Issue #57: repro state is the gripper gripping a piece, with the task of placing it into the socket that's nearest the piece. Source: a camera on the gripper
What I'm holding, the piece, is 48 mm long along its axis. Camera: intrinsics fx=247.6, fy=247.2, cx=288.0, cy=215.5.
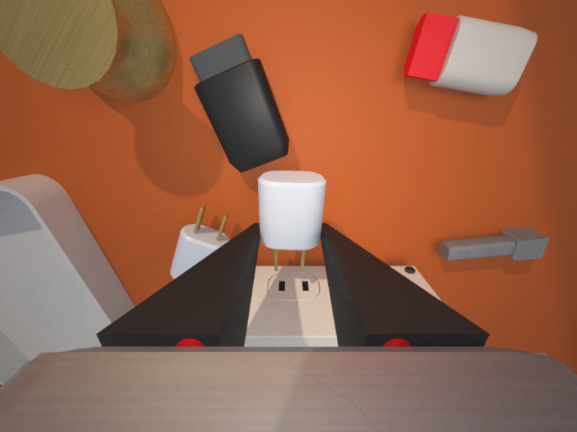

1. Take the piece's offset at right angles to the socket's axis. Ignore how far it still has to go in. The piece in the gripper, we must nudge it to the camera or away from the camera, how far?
Away from the camera, 4.3 mm.
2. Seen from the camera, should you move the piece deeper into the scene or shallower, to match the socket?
Deeper
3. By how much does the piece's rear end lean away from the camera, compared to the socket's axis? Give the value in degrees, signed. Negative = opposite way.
-3
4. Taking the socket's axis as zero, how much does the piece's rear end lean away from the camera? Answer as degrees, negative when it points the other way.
-3
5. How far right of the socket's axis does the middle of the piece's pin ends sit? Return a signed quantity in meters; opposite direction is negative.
-0.0024
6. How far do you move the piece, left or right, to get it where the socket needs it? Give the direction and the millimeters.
2.4 mm right
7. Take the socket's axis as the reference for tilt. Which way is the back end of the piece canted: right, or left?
It's canted right.
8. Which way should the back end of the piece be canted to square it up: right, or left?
It should be canted left.
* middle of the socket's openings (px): [293, 285]
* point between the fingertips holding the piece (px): [290, 226]
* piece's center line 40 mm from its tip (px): [291, 193]
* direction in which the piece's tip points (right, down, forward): [-0.03, 0.89, 0.46]
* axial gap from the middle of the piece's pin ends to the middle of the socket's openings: 0.0150 m
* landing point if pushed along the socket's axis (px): [289, 291]
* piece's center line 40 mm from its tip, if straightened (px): [289, 191]
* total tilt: 3°
